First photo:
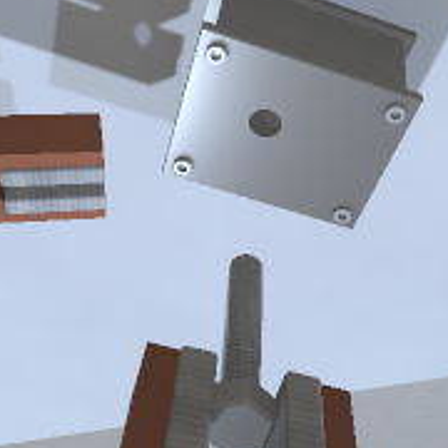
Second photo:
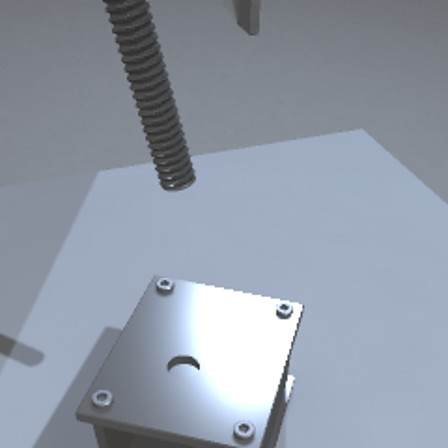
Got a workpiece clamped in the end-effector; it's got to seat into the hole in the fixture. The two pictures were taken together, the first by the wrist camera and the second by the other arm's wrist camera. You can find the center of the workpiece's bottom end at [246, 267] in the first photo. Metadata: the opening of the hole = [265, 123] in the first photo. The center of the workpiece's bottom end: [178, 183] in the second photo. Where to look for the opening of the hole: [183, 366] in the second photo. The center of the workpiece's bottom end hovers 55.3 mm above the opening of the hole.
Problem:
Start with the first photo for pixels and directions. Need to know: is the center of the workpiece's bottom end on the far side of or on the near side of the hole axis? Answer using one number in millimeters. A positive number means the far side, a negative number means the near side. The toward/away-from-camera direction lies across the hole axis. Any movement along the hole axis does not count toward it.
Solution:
1.5

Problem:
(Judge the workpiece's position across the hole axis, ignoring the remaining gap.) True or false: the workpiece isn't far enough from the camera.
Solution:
False

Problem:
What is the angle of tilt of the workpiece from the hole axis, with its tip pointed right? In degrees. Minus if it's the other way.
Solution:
-3

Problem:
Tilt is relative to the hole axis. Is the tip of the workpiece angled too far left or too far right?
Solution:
Too far left

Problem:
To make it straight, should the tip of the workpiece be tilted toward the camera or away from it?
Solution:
The tip should be tilted 14° toward the camera.

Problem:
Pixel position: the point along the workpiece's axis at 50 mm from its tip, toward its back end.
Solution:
[238, 415]

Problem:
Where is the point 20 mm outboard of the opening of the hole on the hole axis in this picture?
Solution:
[258, 168]

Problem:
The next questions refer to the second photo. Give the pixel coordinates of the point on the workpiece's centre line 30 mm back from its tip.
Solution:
[131, 22]

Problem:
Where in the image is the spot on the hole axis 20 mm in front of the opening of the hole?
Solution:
[179, 311]

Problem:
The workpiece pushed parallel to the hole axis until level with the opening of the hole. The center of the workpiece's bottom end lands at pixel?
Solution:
[188, 365]

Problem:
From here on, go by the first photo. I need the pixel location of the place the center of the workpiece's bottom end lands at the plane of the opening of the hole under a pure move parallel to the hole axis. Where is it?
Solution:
[266, 128]
